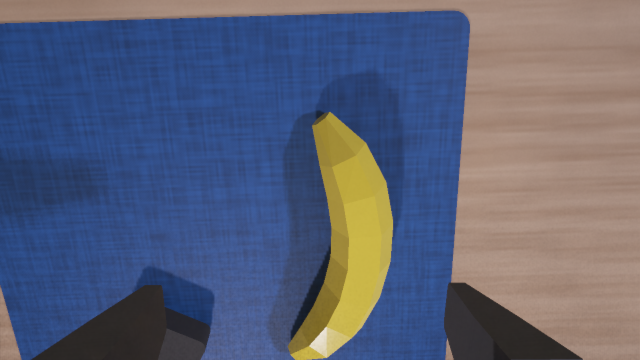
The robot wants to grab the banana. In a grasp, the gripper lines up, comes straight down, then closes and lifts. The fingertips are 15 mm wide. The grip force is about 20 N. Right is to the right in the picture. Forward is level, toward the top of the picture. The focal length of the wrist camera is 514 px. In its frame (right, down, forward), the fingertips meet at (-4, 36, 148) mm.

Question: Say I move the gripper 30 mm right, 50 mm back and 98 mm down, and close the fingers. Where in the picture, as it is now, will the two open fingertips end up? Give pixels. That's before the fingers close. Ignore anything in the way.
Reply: (286, 276) and (446, 275)

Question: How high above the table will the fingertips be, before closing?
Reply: 31 mm

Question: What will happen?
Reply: The fingers miss it, and close on air.
